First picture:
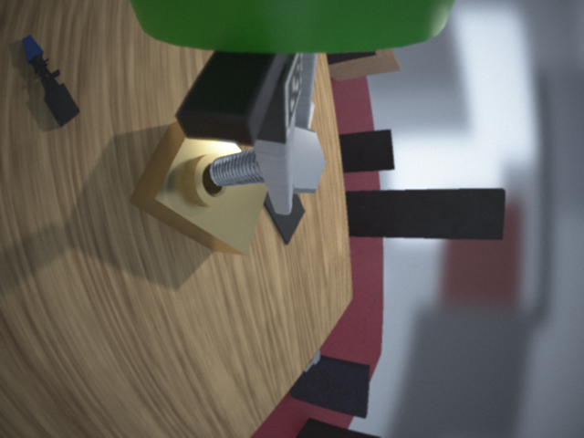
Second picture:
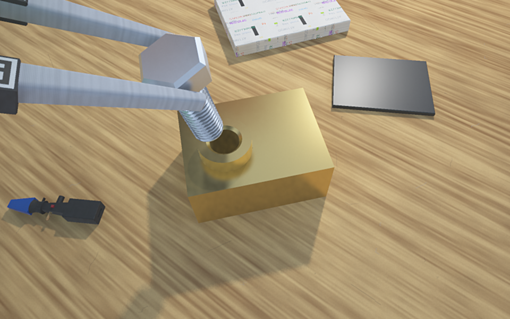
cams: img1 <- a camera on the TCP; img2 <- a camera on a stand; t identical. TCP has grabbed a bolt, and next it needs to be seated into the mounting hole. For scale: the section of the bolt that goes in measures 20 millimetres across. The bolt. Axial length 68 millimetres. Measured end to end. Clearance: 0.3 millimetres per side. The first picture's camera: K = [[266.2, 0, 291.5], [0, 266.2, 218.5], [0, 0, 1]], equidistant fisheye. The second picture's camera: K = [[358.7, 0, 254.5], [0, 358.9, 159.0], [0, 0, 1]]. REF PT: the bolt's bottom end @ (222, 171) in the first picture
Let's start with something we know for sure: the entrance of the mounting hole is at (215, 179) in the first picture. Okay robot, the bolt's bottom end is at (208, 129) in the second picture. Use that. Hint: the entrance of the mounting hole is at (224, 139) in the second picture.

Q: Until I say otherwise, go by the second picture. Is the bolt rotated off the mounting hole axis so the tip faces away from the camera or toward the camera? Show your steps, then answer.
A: Tip at (208, 129)
50 mm back along its center line: (182, 81)
If it were straight, that would be at (195, 69)
The difference has a component of 7.7 px toward the camera
At about 1.34 px/mm, that's 7.7 / 1.34 = 5.7 mm
Its rear end leans asin(5.7 / 50) = 7° that way, so its tip points away from the camera
Answer: away
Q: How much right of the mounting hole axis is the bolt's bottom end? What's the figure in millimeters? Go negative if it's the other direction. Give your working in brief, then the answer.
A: Tip at (208, 129), mounting hole at (224, 139)
Gap along the axis ≈ 15.2 mm
Pushed straight in, it lands at (211, 142)
Its miss has a component of 12.6 px left
Scale that way ≈ 1.48 px/mm
Offset = 12.6 / 1.48 = 8.5 mm
Answer: -8.5
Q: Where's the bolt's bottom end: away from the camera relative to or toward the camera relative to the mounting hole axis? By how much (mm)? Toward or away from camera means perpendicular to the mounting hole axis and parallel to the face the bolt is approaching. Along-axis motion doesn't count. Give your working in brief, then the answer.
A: The second picture: tip at (208, 129), mounting hole at (224, 139)
The first picture: tip at (222, 171), mounting hole at (215, 179)
Let g be the gap along the axis, d the offset away from the second picture's camera, and s the offset to the right in the second picture
s ≈ -8.5 mm
In the second picture it looks 8.3 mm out along the axis: 0.6 g + 0.8 d + 0.02 s = 8.3
In the first picture it looks -4.6 mm across the axis (down is positive): -0.79 d + 0.61 s = -4.6
Solving: g = 15.1 mm, d = -0.7 mm
Answer: 0.7 mm toward
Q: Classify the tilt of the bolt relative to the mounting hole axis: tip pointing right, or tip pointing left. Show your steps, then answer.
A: Tip at (208, 129)
50 mm back along its center line: (182, 81)
If it were straight, that would be at (195, 69)
The difference has a component of 14.4 px left
At about 1.94 px/mm, that's 14.4 / 1.94 = 7.4 mm
Its rear end leans asin(7.4 / 50) = 9° that way, so its tip points right
Answer: right
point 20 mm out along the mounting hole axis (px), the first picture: (236, 177)
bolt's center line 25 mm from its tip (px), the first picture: (246, 167)
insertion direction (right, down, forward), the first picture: [-0.86, -0.01, 0.52]
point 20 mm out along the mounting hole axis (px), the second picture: (220, 120)
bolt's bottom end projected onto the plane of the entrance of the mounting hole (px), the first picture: (206, 174)
